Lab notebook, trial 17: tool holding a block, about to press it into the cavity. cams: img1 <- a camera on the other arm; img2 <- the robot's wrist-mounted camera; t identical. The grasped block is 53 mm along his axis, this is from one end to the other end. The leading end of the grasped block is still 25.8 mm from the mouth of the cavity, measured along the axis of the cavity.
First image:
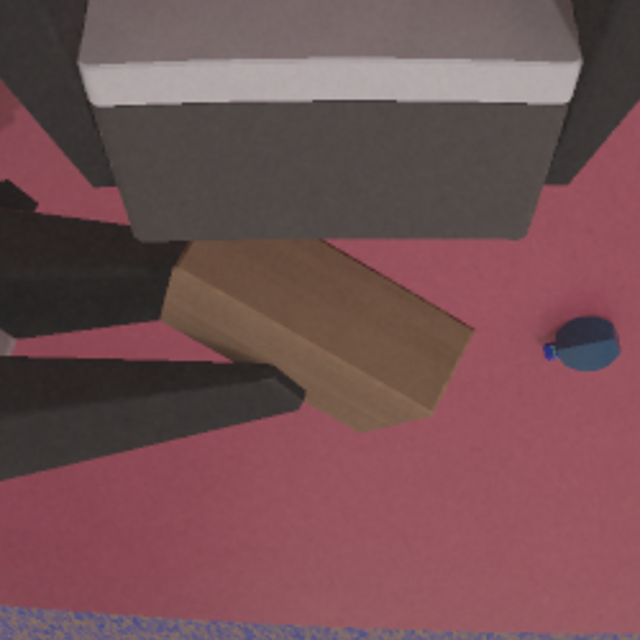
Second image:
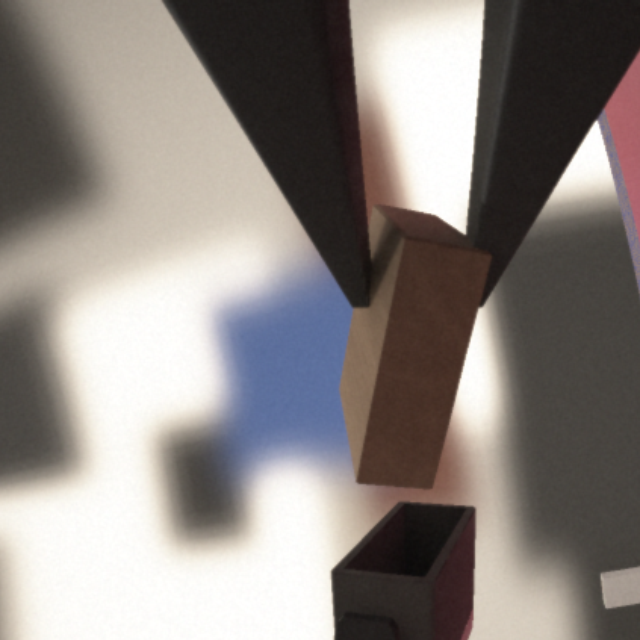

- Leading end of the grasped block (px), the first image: (328, 298)
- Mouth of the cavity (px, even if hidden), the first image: (330, 168)
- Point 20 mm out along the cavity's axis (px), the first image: (330, 236)
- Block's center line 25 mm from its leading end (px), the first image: (302, 322)
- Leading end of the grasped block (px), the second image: (379, 434)
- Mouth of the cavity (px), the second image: (413, 534)
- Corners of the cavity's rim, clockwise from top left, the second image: (404, 503), (466, 508), (425, 577), (343, 568)
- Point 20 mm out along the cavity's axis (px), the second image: (412, 458)
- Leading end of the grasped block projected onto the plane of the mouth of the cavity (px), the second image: (381, 532)
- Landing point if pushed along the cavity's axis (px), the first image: (328, 218)
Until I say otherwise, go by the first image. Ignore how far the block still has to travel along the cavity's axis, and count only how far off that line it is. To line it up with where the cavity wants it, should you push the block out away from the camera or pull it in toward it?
Push out
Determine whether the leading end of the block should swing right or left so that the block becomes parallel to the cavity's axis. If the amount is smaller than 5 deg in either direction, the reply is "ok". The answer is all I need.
Left
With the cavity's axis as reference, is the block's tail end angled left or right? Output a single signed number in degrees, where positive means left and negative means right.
12
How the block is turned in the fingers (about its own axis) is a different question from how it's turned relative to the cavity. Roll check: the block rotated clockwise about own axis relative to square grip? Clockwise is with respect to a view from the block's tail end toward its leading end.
No
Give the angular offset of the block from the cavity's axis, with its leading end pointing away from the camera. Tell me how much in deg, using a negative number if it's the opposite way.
-16
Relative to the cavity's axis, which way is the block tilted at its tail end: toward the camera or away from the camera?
Away
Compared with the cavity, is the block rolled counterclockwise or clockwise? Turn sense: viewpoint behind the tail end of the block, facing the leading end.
Counterclockwise
